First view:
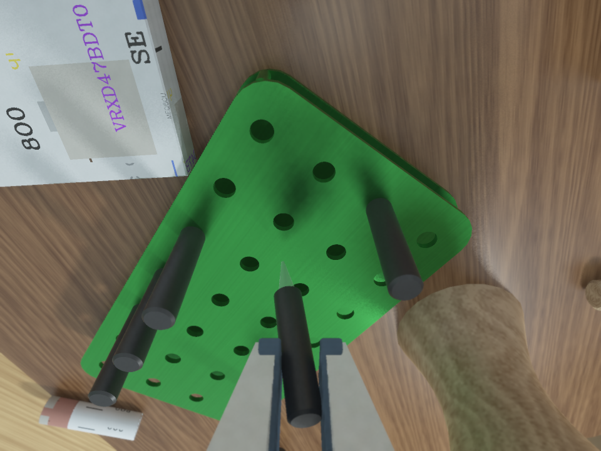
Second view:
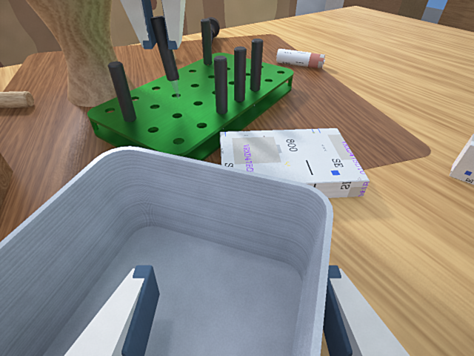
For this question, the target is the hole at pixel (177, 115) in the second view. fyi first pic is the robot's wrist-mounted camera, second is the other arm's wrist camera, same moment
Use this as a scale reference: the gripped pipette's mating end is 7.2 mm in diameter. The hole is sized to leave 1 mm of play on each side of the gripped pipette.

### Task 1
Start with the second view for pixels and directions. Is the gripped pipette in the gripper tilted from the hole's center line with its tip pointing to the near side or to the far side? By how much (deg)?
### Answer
Near side, 6°

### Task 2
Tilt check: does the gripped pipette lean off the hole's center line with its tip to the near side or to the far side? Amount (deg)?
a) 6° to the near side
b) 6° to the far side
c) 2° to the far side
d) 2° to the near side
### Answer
a

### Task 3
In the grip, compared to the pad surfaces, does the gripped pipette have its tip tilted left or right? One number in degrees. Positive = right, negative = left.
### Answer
8

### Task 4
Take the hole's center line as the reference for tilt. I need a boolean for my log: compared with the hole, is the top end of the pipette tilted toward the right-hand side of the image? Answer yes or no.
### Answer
no

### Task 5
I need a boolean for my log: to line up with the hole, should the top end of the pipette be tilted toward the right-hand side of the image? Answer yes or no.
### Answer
yes

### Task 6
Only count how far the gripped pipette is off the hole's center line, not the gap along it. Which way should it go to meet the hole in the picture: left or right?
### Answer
Left

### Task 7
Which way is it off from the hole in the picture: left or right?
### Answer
Right

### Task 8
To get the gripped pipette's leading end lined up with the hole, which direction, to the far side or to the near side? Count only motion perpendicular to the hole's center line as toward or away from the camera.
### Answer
Near side

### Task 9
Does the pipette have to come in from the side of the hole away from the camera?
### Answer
Yes
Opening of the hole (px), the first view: (283,222)
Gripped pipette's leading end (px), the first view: (282,262)
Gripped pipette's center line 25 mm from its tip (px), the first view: (289,308)
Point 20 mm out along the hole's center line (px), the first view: (281,250)
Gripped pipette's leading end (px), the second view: (178,98)
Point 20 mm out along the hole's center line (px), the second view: (174,94)
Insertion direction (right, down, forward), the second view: [-0.01, 0.74, 0.67]
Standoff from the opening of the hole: 0.0092 m
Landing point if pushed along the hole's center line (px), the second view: (180,107)
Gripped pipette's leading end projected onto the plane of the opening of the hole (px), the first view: (283,249)

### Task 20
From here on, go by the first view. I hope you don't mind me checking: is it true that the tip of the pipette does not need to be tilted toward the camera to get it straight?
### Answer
Yes

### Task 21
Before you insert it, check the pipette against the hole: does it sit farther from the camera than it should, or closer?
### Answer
Farther
